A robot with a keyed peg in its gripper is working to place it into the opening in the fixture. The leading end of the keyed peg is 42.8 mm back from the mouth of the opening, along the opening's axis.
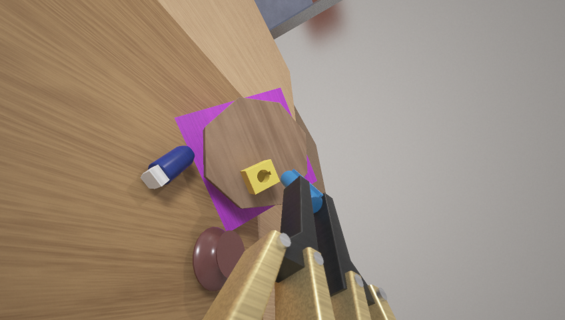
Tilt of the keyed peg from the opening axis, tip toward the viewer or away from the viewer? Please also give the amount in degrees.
away, 6 degrees
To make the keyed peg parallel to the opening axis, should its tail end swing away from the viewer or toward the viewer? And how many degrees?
away, 6 degrees
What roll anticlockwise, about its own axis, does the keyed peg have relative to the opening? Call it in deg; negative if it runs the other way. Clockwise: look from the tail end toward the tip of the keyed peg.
34
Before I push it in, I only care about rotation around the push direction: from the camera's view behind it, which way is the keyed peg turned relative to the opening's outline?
Counterclockwise
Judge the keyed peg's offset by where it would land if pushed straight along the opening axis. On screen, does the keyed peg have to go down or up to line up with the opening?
Up
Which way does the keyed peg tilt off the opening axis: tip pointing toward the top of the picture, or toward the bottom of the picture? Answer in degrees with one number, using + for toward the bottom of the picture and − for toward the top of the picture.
-22
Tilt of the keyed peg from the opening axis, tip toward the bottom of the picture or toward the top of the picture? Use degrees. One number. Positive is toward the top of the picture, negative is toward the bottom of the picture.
22
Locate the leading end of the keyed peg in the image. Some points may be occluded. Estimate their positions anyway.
(287, 177)
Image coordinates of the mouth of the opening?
(263, 176)
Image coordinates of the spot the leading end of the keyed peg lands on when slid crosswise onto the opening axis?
(287, 175)
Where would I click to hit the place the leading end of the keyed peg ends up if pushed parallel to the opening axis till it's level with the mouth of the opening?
(264, 178)
